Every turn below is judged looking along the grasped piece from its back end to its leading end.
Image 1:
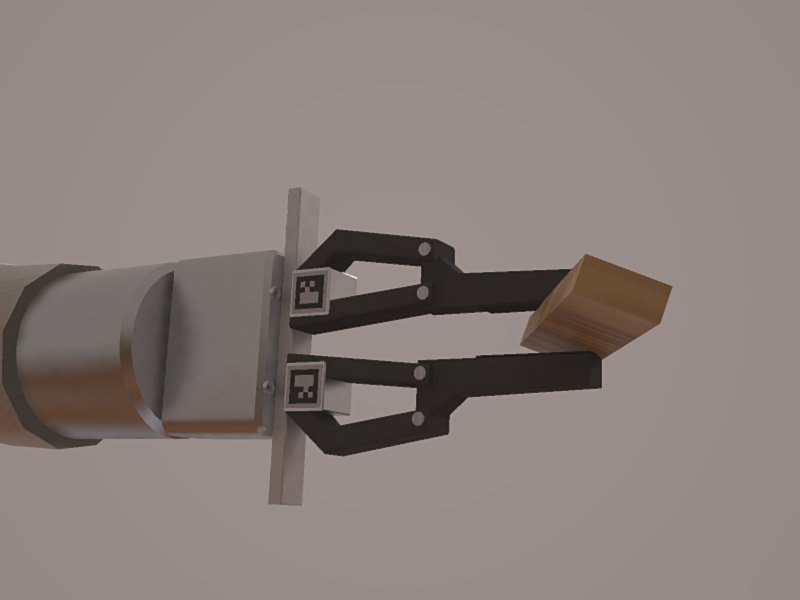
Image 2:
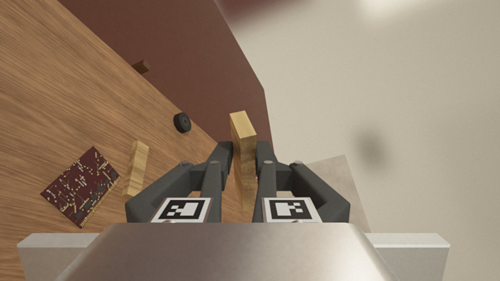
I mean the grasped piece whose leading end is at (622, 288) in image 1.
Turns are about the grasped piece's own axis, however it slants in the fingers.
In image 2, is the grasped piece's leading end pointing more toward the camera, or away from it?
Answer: Away
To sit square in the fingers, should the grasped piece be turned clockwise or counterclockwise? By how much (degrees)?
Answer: Clockwise, 18 degrees
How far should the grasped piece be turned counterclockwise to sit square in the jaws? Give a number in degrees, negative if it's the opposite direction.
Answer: -18
